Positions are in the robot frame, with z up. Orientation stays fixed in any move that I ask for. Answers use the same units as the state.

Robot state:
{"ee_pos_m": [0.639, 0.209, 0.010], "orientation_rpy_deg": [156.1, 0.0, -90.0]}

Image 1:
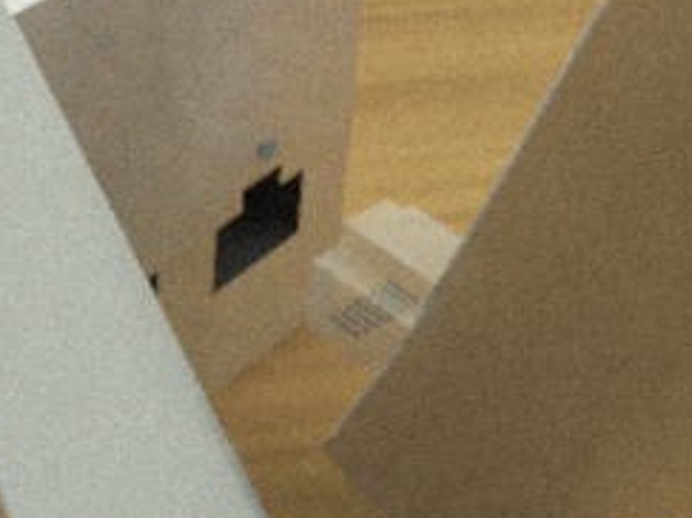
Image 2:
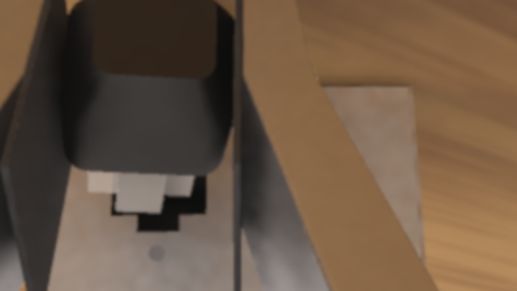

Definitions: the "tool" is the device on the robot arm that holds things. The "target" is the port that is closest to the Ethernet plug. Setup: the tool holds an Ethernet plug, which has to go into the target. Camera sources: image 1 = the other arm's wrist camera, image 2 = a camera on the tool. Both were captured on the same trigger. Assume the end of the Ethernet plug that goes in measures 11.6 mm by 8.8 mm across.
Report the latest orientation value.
[156.1, 0.0, -90.0]
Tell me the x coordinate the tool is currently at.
0.639
